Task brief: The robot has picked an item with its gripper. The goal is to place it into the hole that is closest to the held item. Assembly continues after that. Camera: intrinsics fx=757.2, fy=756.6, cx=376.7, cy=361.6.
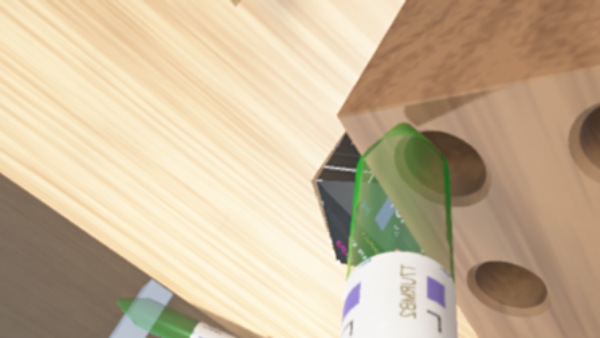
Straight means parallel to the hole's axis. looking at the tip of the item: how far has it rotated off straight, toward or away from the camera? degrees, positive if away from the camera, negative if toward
+20°
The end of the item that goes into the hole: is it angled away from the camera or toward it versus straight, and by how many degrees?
Away from the camera, 20°
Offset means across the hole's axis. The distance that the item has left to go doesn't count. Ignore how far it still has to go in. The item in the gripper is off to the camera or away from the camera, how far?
To the camera, 8 mm.
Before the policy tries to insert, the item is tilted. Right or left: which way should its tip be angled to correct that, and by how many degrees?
Right, 15 degrees
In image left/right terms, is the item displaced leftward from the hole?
Yes
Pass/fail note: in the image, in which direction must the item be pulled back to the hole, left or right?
Right
